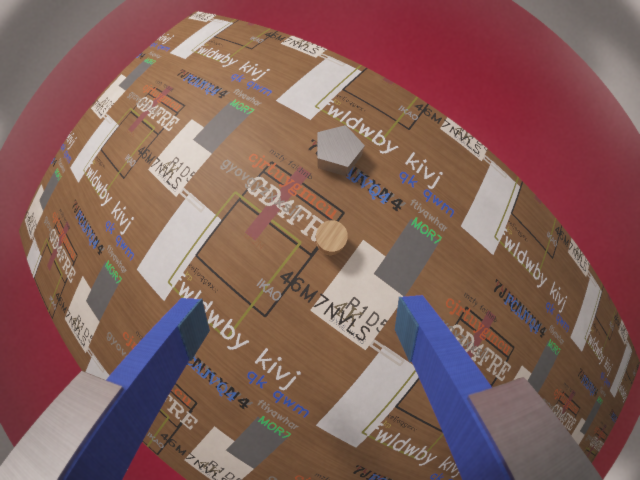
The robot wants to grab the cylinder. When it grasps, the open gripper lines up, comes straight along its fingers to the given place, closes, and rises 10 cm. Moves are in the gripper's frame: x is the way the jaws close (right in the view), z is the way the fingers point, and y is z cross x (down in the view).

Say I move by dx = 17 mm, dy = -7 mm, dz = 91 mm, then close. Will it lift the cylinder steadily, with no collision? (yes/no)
no

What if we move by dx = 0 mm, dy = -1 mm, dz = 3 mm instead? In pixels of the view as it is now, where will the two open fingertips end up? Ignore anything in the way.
(207, 309) and (394, 307)

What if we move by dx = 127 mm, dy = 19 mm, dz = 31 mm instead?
(438, 308) and (532, 293)

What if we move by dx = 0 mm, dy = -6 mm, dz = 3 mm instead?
(206, 301) and (395, 299)

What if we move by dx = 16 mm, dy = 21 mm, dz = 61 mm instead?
(266, 296) and (392, 292)

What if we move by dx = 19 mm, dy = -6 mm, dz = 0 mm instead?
(242, 306) and (436, 299)

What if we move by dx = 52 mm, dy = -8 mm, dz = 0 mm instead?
(317, 301) and (492, 287)

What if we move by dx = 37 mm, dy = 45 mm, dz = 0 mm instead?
(290, 386) and (446, 372)
